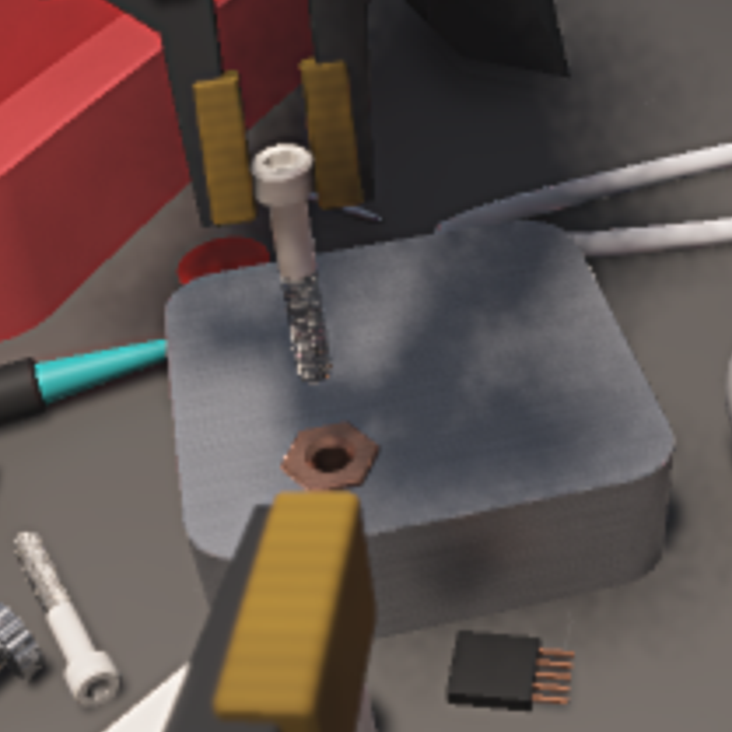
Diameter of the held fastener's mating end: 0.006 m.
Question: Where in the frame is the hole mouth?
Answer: (329,453)

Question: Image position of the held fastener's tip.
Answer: (315,372)

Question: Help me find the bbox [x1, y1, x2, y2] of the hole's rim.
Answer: [310, 440, 348, 467]

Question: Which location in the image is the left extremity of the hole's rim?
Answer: (311,457)

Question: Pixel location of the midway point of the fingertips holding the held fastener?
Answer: (287,207)

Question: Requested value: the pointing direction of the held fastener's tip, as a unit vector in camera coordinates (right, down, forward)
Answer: [-0.02, 0.69, 0.73]

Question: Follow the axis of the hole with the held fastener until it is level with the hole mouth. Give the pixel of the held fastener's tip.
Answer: (327,446)

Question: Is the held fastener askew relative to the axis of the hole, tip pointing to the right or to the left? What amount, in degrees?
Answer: 1° right

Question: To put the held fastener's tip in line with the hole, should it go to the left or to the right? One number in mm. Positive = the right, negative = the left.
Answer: 0

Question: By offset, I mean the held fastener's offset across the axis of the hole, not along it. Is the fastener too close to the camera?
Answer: No.
